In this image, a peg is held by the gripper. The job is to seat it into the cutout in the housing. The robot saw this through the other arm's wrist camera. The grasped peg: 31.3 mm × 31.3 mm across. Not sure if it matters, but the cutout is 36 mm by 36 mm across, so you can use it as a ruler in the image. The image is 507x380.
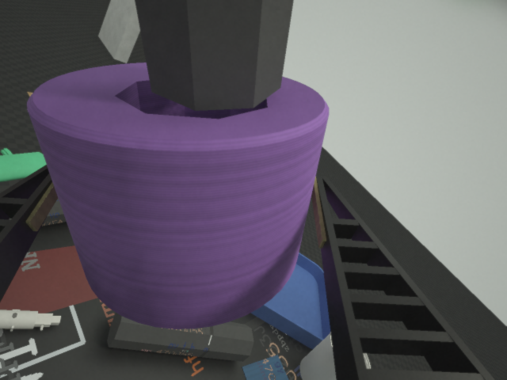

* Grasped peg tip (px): [215, 77]
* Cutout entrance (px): [197, 93]
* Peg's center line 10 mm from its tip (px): [214, 36]
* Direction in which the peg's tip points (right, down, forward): [-0.08, 0.70, 0.71]
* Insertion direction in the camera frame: [-0.07, 0.84, 0.54]
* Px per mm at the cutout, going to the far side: 1.0
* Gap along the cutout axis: 3.8 mm
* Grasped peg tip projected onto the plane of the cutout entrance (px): [215, 92]
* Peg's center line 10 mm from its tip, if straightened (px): [215, 34]
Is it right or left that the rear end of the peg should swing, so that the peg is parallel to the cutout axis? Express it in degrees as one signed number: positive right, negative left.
2
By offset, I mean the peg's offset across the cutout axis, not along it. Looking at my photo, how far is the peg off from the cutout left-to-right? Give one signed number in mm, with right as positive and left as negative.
+4.7 mm
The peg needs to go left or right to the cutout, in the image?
Left
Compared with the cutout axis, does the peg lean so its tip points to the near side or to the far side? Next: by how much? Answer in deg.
13 degrees to the far side
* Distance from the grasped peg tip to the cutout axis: 4.9 mm
